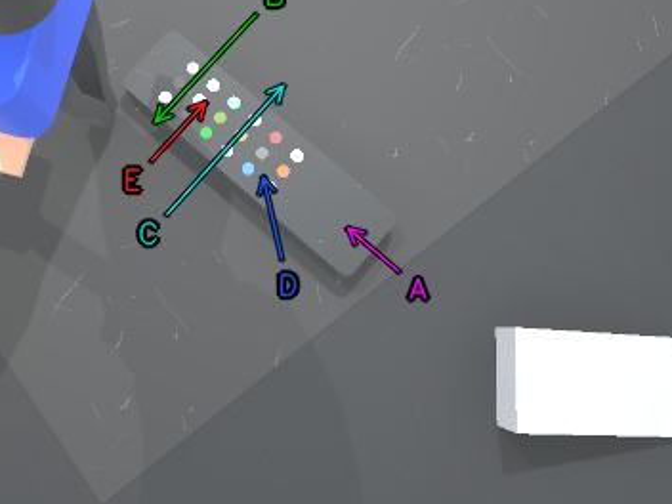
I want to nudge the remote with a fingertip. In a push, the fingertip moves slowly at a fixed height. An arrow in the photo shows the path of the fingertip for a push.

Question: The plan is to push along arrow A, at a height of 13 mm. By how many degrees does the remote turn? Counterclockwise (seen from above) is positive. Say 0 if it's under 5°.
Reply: 0
